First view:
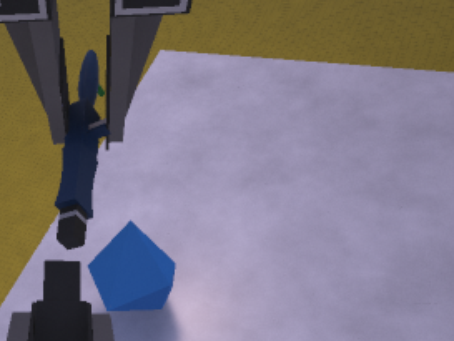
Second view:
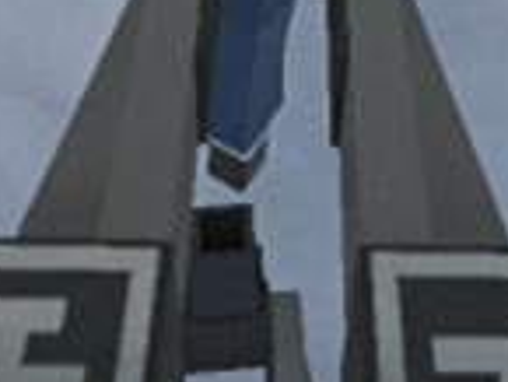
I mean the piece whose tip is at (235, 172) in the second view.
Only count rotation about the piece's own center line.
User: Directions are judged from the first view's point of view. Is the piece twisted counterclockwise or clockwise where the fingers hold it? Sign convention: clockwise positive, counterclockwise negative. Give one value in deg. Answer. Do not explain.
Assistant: -29
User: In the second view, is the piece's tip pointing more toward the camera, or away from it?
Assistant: Away
